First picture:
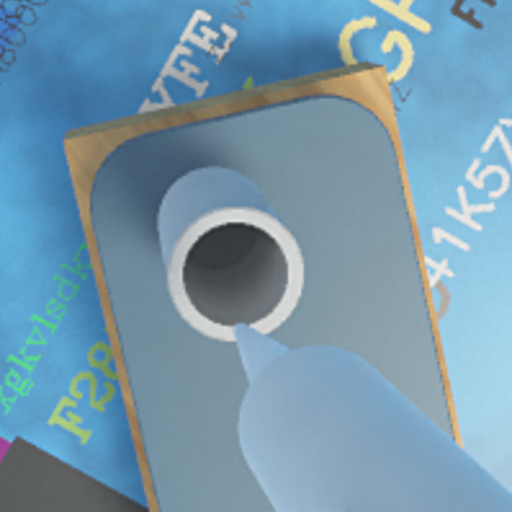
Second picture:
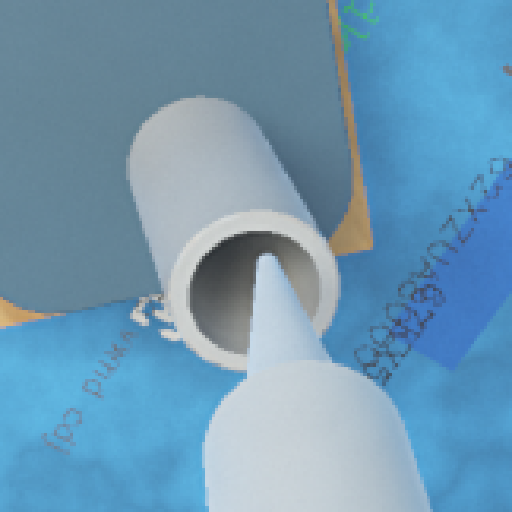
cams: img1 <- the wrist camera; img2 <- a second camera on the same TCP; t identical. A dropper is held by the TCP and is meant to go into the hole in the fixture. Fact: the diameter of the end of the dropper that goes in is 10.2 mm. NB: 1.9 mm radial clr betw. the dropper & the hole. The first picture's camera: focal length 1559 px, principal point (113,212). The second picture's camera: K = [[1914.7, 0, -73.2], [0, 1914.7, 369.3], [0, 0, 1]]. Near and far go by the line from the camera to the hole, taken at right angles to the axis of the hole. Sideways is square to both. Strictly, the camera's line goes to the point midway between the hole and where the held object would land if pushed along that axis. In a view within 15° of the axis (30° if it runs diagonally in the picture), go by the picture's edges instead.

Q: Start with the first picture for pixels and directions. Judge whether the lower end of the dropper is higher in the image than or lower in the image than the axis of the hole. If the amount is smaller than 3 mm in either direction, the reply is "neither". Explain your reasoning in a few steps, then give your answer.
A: Tip at (241,330), hole at (235,274)
Gap along the axis ≈ 7.5 mm
Pushed straight in, it lands at (236,318)
Its miss has a component of 43.9 px down in the image
Scale that way ≈ 7.46 px/mm
Offset = 43.9 / 7.46 = 5.9 mm
Answer: lower
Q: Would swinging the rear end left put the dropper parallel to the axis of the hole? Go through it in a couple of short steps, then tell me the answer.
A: Tip at (241,330)
50 mm back along its center line: (328,438)
If it were straight, that would be at (281,441)
The difference has a component of 47.2 px right
At about 10.39 px/mm, that's 47.2 / 10.39 = 4.5 mm
Its rear end leans asin(4.5 / 50) = 5° that way, so its tip points left
Answer: yes
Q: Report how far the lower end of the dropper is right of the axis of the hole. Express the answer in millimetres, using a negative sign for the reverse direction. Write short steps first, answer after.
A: Tip at (241,330), hole at (235,274)
Gap along the axis ≈ 7.5 mm
Pushed straight in, it lands at (236,318)
Its miss has a component of 1.5 px right
Scale that way ≈ 7.55 px/mm
Offset = 1.5 / 7.55 = 0.2 mm
Answer: +0.2
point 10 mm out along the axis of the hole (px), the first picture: (241,288)
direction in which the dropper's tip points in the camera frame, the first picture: [-0.09, -0.13, 0.99]
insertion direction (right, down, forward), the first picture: [0.00, -0.14, 0.99]
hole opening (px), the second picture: (254,293)
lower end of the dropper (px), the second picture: (267,264)
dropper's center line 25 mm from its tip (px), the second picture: (286,358)
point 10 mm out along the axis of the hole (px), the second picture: (269,327)
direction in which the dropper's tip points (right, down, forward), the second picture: [0.10, -0.38, 0.92]
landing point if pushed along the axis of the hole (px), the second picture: (256,240)
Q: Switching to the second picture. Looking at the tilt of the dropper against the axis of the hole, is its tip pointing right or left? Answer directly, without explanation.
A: right
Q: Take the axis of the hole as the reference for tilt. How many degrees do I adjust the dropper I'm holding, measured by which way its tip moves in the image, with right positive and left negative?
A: -5°
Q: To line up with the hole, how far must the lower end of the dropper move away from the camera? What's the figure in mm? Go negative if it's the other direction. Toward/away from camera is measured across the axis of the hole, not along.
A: +5.4
